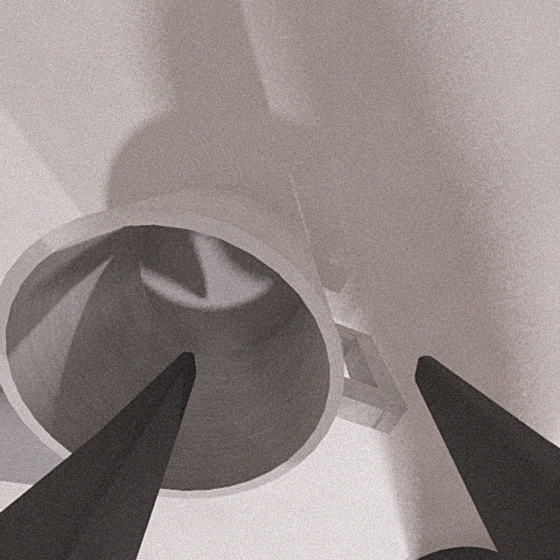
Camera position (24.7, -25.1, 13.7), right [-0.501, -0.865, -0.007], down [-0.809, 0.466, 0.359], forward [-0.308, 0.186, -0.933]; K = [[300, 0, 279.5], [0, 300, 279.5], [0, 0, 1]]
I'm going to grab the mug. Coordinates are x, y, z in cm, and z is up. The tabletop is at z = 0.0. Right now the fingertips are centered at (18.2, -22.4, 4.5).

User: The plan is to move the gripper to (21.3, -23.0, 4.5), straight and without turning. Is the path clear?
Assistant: Yes

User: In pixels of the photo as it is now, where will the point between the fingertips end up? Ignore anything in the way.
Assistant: (278, 291)

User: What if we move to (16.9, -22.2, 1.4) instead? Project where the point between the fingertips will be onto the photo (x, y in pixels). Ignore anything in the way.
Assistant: (309, 346)

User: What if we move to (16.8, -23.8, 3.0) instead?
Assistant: (348, 353)

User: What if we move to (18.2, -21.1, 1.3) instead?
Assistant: (275, 335)

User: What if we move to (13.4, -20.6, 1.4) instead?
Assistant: (314, 408)

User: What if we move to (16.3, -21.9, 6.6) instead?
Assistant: (324, 452)

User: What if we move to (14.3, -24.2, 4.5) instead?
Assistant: (390, 417)
